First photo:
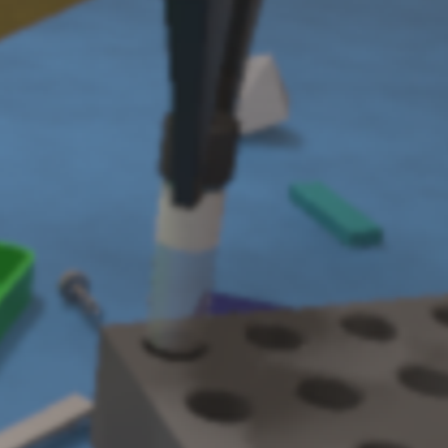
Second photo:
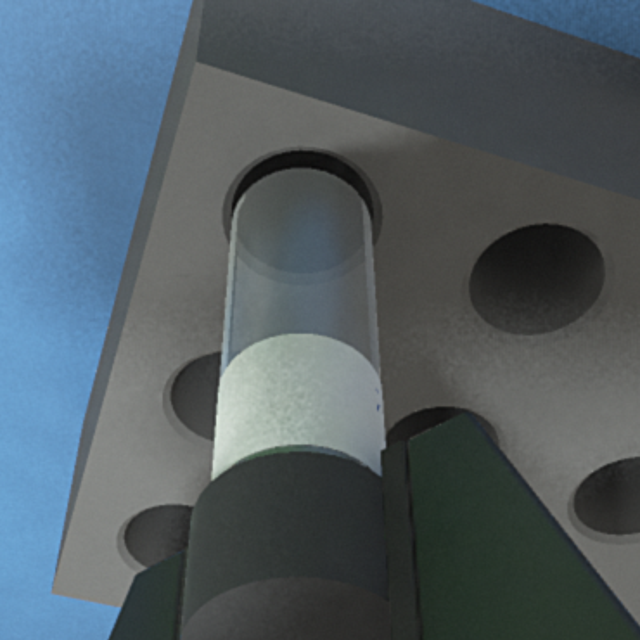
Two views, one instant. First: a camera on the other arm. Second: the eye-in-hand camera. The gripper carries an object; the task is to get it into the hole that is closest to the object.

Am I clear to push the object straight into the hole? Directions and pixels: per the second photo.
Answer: Yes. It's lined up and straight, so push it straight in.
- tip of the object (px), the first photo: [174, 340]
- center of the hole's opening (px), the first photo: [174, 344]
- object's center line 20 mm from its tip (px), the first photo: [183, 271]
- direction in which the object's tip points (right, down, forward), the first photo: [-0.06, 0.86, 0.51]
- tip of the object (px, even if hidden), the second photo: [301, 225]
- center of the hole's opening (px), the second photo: [302, 219]
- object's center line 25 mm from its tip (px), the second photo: [300, 369]
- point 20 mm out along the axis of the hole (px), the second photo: [301, 329]
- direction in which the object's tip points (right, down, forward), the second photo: [0.00, -0.74, 0.67]
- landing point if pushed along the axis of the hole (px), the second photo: [301, 218]
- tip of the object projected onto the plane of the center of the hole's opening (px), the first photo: [173, 344]
